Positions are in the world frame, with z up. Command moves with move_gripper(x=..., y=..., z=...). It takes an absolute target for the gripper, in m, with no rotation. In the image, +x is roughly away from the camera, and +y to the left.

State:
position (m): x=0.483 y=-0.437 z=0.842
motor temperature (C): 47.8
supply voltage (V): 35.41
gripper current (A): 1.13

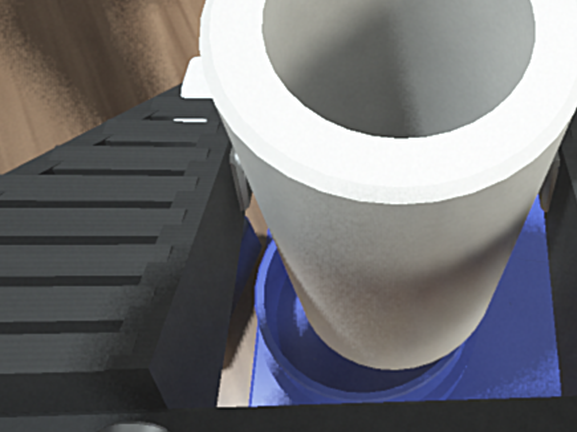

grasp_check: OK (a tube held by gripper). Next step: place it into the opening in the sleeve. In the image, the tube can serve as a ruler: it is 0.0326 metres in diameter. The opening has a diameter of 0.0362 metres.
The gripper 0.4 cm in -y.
move_gripper(x=0.483, y=-0.441, z=0.842)

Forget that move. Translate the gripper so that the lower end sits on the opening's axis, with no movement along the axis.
move_gripper(x=0.483, y=-0.432, z=0.842)
